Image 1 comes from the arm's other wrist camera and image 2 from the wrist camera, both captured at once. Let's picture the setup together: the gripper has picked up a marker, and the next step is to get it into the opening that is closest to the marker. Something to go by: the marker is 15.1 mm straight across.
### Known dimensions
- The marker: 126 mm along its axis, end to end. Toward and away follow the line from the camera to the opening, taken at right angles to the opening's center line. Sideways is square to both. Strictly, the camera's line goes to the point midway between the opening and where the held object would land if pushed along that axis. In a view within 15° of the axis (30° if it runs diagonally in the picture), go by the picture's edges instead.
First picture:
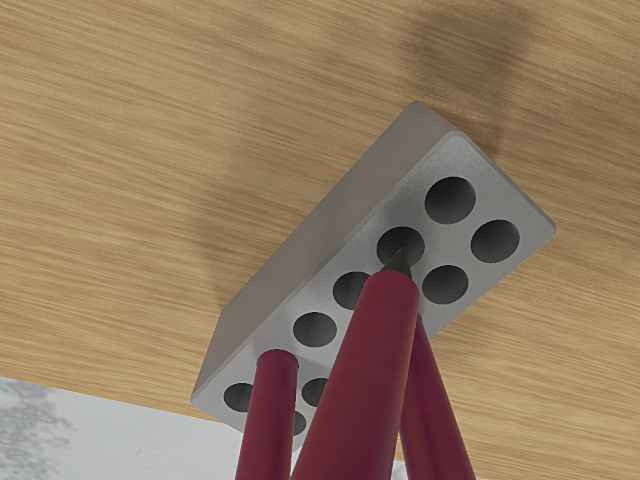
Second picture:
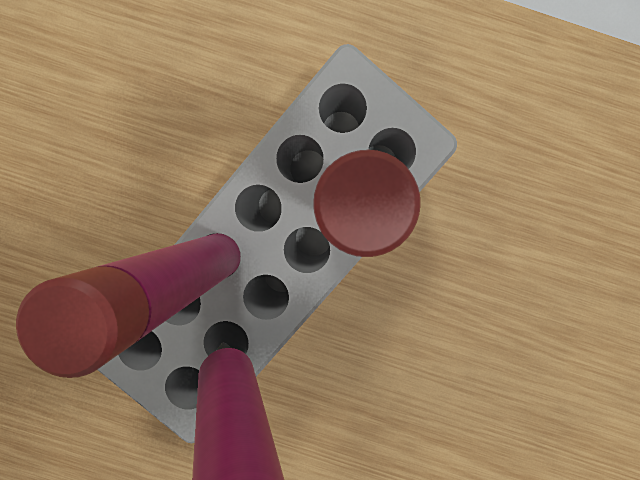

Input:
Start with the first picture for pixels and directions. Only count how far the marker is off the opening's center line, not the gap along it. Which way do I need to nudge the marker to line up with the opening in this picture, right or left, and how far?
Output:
Left, 0.9 mm
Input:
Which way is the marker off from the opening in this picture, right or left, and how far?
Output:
Right, 0.9 mm
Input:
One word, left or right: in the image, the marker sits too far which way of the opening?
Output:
right
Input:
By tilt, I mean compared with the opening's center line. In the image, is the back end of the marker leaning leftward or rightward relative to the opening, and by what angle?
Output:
Leftward, 16°
